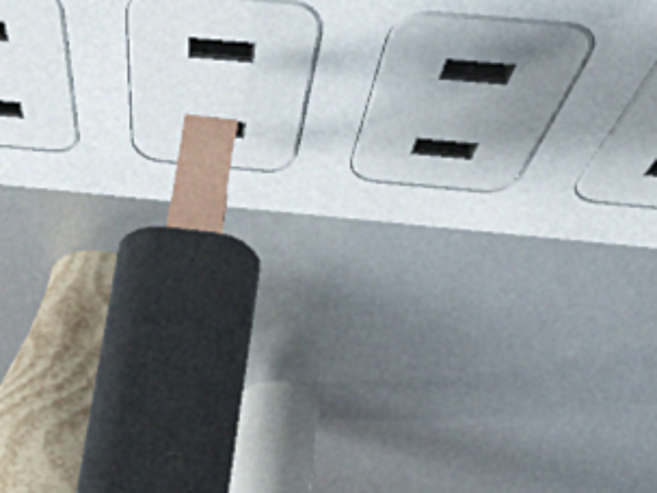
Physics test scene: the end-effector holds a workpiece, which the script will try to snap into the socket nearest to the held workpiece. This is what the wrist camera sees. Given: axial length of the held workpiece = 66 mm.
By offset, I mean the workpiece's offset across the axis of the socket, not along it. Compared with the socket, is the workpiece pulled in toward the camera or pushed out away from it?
Pushed out
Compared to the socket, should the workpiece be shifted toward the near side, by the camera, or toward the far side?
Toward the near side, 2.7 mm.
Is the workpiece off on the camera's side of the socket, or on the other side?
the other side
